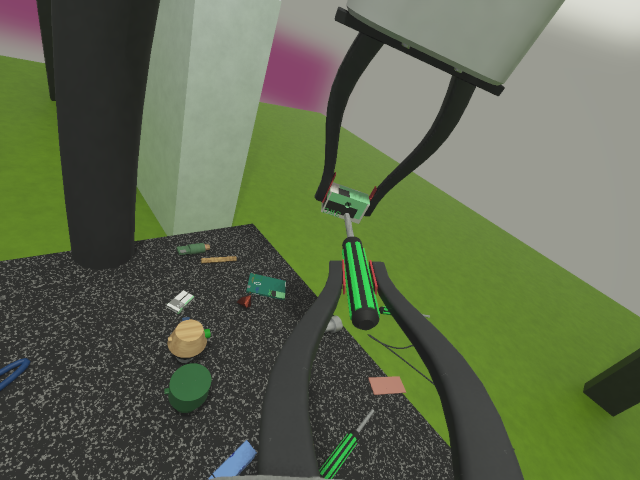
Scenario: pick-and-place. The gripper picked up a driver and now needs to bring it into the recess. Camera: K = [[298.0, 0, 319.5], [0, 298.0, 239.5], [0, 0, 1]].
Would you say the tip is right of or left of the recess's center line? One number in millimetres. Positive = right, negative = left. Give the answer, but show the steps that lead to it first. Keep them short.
Tip at (346, 215), recess at (348, 204)
Gap along the axis ≈ 20.4 mm
Pushed straight in, it lands at (345, 200)
Its miss has a component of 1.9 px left
Scale that way ≈ 1.2 px/mm
Offset = 1.9 / 1.2 = 1.6 mm
Answer: -1.6
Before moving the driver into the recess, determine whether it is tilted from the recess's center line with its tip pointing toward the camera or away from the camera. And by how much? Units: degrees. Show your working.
If it were straight, the driver would be seen about 36° from end-on
It's seen about 27° from end-on
Its rear end leans 36 - 27 = 9° toward the camera, so its tip points away from the camera
Answer: 9° away
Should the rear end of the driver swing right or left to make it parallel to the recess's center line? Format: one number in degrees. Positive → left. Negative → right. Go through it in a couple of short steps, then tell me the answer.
Tip at (346, 215)
50 mm back along its center line: (353, 250)
If it were straight, that would be at (349, 259)
The difference has a component of 4.1 px right
At about 1.55 px/mm, that's 4.1 / 1.55 = 2.6 mm
Its rear end leans asin(2.6 / 50) = 3° that way, so its tip points left
Answer: 3
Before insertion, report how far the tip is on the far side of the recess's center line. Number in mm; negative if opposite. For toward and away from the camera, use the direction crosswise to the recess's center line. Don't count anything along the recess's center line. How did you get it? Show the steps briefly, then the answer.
Tip at (346, 215), recess at (348, 204)
Gap along the axis ≈ 20.4 mm
Pushed straight in, it lands at (345, 200)
Its miss has a component of 4.1 px toward the camera
Scale that way ≈ 1.0 px/mm
Offset = 4.1 / 1.0 = 4.1 mm
Answer: -4.1
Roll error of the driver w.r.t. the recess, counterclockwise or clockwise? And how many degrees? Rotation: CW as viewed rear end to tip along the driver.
Can't tell exactly from this view: somewhere between 8° counterclockwise and 58° counterclockwise. I'd look again from closer, or from another side.
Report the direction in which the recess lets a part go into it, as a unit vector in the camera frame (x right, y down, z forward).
[0.03, -0.65, 0.76]
